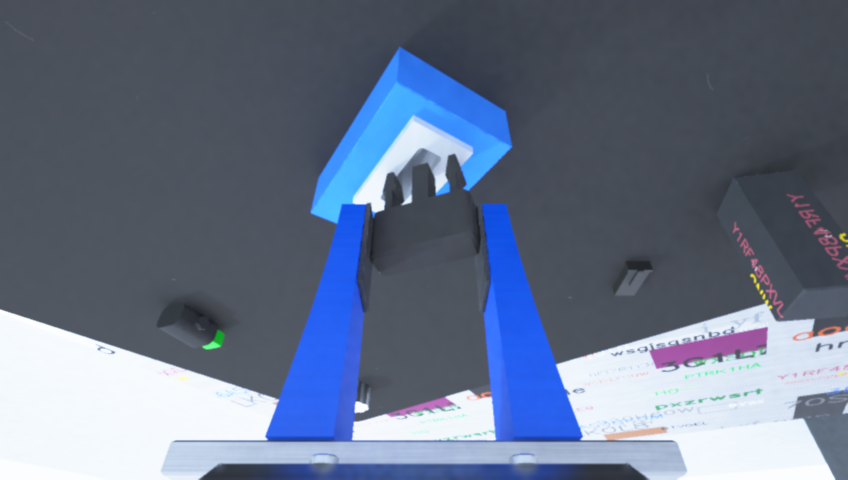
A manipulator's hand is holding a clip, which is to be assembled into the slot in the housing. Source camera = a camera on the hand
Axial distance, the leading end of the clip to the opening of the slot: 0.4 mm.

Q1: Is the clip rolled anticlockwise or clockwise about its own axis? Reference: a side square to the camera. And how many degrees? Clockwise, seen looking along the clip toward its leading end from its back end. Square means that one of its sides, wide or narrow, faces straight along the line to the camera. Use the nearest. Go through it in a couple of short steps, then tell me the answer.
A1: Across its leading end, its midline runs from [390, 181] to [458, 162]
Square to the camera, that would run from [387, 172] to [460, 172]
So it's rolled about 21° anticlockwise
Answer: anticlockwise, 21 degrees
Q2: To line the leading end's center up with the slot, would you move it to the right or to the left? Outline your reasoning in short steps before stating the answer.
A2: Leading end at [424, 172], slot at [409, 179]
Gap along the axis ≈ 0.4 mm
Pushed straight in, it lands at [424, 171]
Its miss has a component of 14.6 px to the right
Scale that way ≈ 2.99 px/mm
Offset = 14.6 / 2.99 = 4.9 mm
Answer: left
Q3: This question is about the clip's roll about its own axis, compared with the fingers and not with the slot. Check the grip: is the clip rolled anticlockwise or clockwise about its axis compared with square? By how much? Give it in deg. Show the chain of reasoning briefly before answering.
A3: Across its leading end, its midline runs from [390, 181] to [458, 162]
Square in the fingers, that would run from [387, 172] to [460, 172]
So it's rolled about 21° anticlockwise
Answer: anticlockwise, 21 degrees
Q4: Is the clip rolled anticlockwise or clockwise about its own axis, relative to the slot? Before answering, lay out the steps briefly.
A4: Across its leading end, its midline runs from [390, 181] to [458, 162]
Matched to the slot, that would run from [405, 194] to [444, 147]
So it's rolled about 37° clockwise
Answer: clockwise
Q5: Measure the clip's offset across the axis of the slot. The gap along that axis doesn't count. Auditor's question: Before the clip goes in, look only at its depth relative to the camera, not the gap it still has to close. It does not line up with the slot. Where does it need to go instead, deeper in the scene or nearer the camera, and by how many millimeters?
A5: Deeper in the scene, 3.8 mm
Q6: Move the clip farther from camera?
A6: Yes
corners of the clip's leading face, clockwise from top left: [386, 173], [455, 153], [462, 170], [395, 189]
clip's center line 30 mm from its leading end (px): [424, 240]
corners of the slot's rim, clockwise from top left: [420, 146], [443, 158], [399, 207], [378, 198]
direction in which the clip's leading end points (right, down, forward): [0.00, -0.76, 0.65]
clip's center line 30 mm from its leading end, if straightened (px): [423, 242]
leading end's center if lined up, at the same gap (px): [409, 180]
